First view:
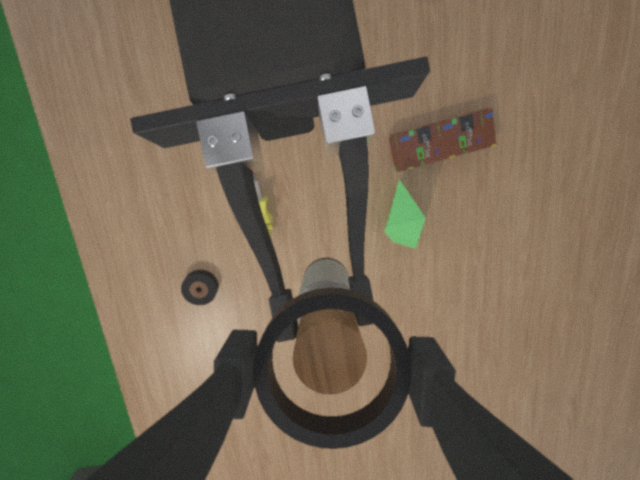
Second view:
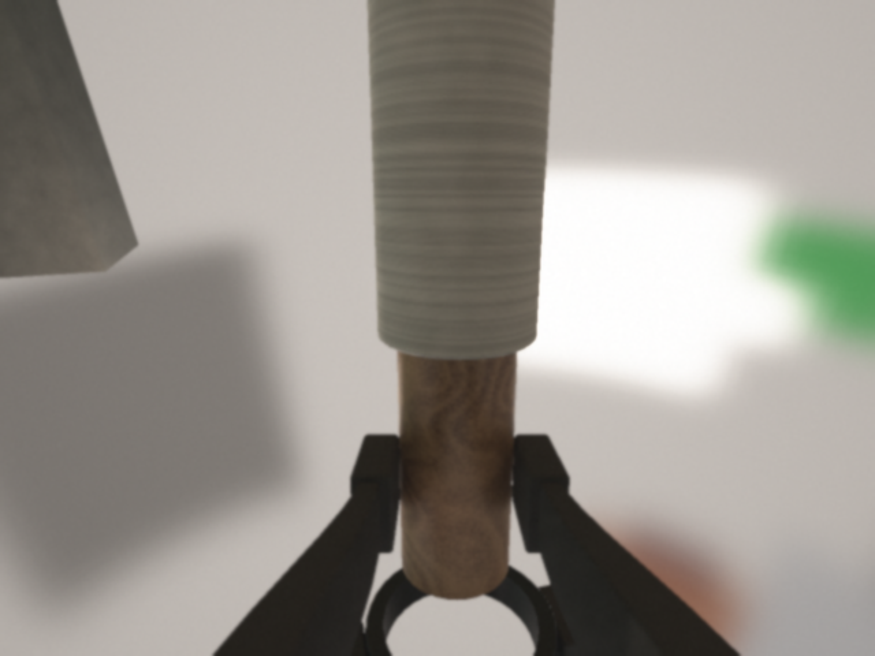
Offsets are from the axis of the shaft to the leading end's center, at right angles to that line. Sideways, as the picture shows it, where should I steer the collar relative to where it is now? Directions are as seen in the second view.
Further left
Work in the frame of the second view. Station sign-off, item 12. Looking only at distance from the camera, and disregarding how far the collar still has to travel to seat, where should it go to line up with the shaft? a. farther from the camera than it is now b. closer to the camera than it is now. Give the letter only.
a
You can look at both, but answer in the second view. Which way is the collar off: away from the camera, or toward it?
toward
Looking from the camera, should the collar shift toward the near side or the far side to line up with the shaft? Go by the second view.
Far side
